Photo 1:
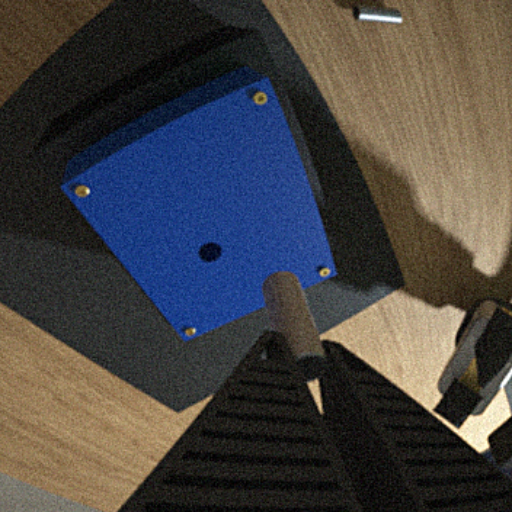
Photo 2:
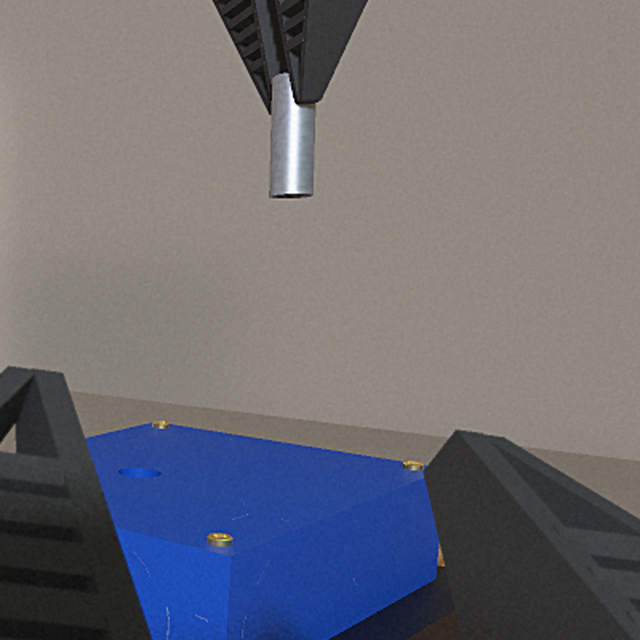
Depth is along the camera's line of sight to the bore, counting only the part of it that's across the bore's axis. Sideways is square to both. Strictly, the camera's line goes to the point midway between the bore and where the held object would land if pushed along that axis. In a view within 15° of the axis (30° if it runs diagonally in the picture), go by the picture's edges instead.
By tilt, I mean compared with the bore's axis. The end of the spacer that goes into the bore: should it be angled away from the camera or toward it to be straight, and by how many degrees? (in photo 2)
Away from the camera, 6.7°
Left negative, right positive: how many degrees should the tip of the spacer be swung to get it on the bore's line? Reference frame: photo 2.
-1.9°
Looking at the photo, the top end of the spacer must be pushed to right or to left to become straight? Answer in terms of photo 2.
right
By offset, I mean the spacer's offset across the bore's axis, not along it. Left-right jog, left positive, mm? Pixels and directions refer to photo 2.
29.2 mm
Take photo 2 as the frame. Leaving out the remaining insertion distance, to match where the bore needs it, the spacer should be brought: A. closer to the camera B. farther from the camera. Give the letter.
A
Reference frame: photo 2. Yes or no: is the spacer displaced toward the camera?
No
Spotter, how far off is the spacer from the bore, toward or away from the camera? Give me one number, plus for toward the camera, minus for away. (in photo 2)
-13.4 mm
